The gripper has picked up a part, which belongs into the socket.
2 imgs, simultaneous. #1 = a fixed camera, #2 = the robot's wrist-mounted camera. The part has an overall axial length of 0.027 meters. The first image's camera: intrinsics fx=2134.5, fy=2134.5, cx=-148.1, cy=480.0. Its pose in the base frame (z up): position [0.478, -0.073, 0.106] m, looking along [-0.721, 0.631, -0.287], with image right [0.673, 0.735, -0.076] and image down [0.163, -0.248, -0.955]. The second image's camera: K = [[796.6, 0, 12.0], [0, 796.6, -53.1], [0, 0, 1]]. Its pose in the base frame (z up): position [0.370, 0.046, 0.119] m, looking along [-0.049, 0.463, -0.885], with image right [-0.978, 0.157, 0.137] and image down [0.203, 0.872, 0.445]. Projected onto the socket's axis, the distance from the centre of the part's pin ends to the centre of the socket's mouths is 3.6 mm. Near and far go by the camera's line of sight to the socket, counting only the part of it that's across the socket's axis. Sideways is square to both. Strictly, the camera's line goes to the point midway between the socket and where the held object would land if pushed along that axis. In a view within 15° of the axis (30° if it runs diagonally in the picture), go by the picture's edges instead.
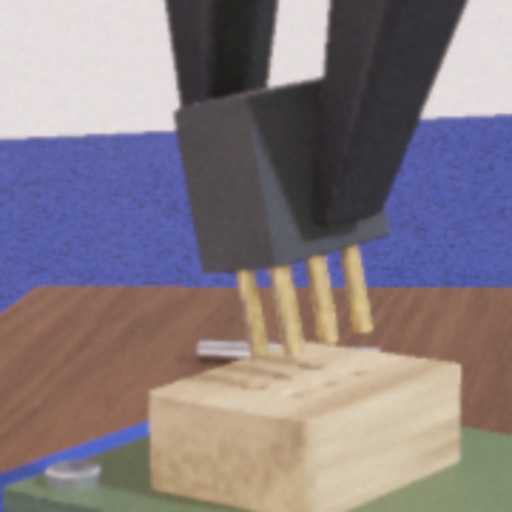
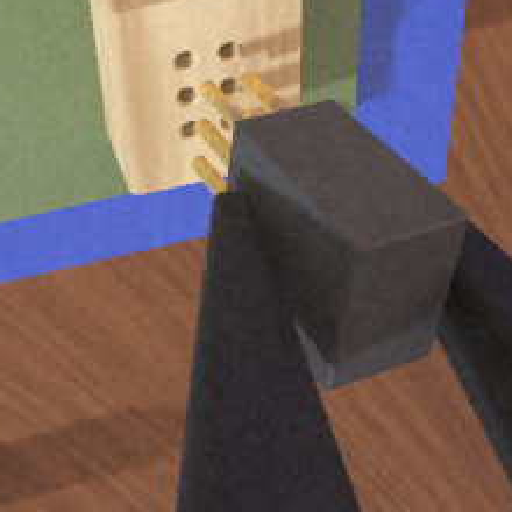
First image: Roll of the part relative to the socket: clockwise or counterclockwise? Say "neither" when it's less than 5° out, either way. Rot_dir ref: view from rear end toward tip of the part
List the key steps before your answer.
Across its tip, its midline runs from (271, 355) to (350, 330)
Matched to the socket, that would run from (278, 355) to (344, 330)
So it's rolled about 9° clockwise
Final answer: Clockwise
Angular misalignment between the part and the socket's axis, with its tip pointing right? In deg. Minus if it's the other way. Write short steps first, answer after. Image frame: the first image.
Tip at (311, 342)
20 mm back along its center line: (277, 154)
If it were straight, that would be at (308, 152)
The difference has a component of 31.3 px left
At about 9.92 px/mm, that's 31.3 / 9.92 = 3.2 mm
Its rear end leans asin(3.2 / 20) = 9° that way, so its tip points right
Final answer: 9
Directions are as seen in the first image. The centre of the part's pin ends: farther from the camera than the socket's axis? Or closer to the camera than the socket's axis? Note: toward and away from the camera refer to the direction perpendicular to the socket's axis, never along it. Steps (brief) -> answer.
The first image: tip at (311, 342), socket at (304, 379)
The second image: tip at (222, 121), socket at (210, 92)
Let g be the gap along the axis, d the offset away from the first image's camera, and s the offset to the right in the first image
s ≈ 0.8 mm
In the first image it looks 3.8 mm out along the axis: 0.97 g + 0.25 d = 3.8
In the second image it looks 3.4 mm out along the axis: 0.68 g + 0.71 d + 0.19 s = 3.4
Solving: g = 3.6 mm, d = 1.1 mm
Final answer: Farther
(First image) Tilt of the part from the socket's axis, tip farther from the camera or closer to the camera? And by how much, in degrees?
Closer, 6°
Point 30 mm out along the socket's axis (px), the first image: (300, 92)
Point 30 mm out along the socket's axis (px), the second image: (340, 313)
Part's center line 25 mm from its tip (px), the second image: (381, 291)
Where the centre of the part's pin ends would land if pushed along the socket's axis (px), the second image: (211, 101)
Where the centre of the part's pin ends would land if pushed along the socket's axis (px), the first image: (312, 376)
